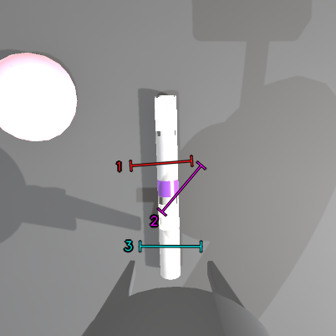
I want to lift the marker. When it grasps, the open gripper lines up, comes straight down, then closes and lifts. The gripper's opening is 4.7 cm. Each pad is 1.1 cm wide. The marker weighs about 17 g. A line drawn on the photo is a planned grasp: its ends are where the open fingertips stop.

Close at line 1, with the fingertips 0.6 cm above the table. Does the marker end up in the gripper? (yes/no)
yes
